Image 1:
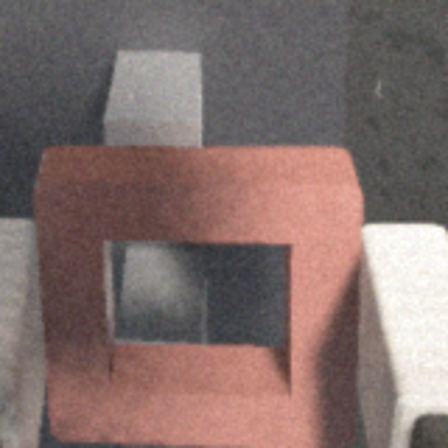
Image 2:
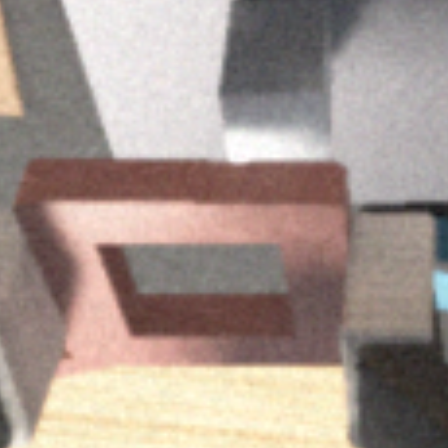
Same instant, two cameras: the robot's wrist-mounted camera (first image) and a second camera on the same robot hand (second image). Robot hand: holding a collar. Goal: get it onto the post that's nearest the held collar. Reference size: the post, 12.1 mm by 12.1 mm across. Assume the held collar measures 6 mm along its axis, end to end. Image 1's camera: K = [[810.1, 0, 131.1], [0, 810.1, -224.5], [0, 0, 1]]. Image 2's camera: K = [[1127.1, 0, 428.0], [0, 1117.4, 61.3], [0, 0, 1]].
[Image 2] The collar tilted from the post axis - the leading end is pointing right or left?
right
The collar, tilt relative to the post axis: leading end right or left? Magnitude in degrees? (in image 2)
2° right
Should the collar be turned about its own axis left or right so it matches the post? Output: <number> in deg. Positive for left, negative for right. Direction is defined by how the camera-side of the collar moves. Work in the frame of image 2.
0
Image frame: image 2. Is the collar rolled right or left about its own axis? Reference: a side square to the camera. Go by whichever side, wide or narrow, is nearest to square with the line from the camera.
left
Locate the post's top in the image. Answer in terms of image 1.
(152, 162)
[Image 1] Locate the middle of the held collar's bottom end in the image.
(197, 274)
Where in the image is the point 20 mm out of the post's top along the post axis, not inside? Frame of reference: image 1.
(137, 291)
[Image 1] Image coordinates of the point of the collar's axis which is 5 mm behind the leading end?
(198, 314)
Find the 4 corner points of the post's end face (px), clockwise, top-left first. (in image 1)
(104, 120), (198, 123), (199, 204), (108, 200)
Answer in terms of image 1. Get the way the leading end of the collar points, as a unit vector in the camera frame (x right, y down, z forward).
[0.06, -0.22, 0.97]
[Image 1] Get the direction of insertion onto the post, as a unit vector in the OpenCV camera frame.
[0.10, -0.22, 0.97]
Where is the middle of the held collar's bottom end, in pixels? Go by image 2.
(208, 248)
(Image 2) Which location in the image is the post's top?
(275, 127)
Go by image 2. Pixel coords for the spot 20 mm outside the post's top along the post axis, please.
(263, 267)
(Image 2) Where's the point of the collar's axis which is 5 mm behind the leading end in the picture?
(201, 287)
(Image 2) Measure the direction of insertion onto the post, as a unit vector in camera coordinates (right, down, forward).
[-0.03, -0.72, 0.69]
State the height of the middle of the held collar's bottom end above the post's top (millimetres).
17.3
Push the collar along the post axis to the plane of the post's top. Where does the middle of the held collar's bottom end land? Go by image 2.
(223, 128)
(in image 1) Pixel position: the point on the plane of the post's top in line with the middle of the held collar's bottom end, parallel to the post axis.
(200, 164)
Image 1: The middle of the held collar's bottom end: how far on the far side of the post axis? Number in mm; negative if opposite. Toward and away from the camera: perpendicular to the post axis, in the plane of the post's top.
-0.5
